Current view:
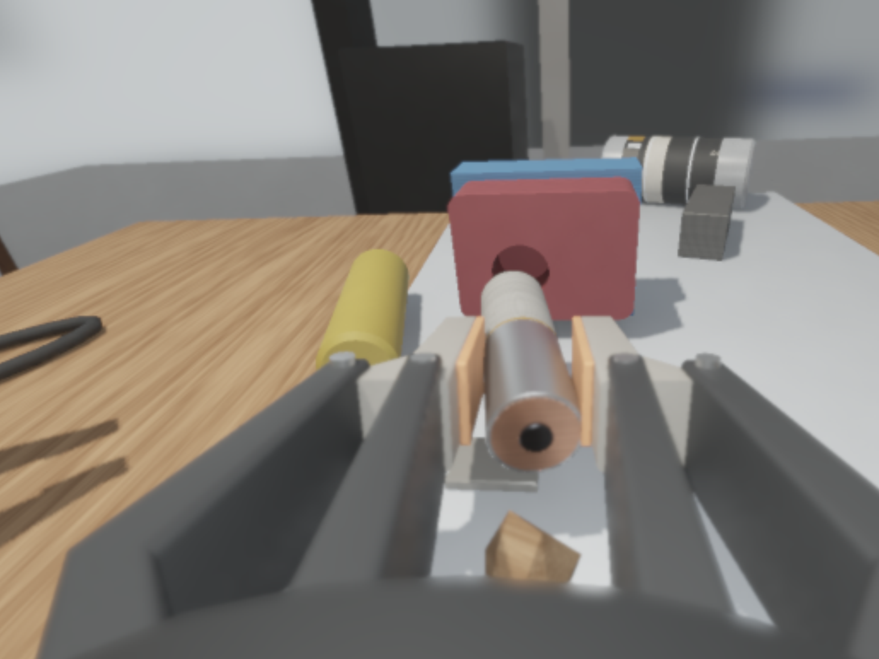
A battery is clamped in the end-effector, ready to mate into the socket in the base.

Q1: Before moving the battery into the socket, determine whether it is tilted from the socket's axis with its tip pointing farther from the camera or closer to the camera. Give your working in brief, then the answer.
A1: Tip at [512, 300]
50 mm back along its center line: [526, 383]
If it were straight, that would be at [490, 389]
The difference has a component of 12.6 px closer to the camera
At about 3.33 px/mm, that's 12.6 / 3.33 = 3.8 mm
Its rear end leans asin(3.8 / 50) = 4° that way, so its tip points farther from the camera
=> Farther
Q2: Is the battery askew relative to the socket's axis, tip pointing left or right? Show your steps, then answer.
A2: Tip at [512, 300]
50 mm back along its center line: [526, 383]
If it were straight, that would be at [490, 389]
The difference has a component of 33.7 px right
At about 4.09 px/mm, that's 33.7 / 4.09 = 8.2 mm
Its rear end leans asin(8.2 / 50) = 9° that way, so its tip points left
=> Left
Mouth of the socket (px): [520, 272]
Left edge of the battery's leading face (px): [481, 294]
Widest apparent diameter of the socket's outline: 58 px
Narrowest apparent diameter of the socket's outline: 53 px
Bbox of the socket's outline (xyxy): [491, 245, 549, 298]
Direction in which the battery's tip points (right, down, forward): [-0.10, -0.45, 0.89]
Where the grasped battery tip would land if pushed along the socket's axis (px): [519, 274]
